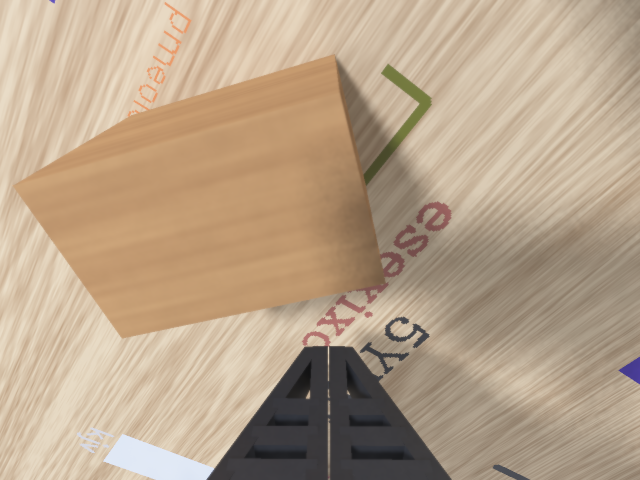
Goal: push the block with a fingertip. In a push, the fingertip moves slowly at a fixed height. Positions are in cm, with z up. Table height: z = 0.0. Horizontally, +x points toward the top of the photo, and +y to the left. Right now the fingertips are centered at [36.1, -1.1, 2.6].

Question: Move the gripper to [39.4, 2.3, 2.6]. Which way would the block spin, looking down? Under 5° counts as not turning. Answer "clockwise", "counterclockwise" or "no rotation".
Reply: clockwise
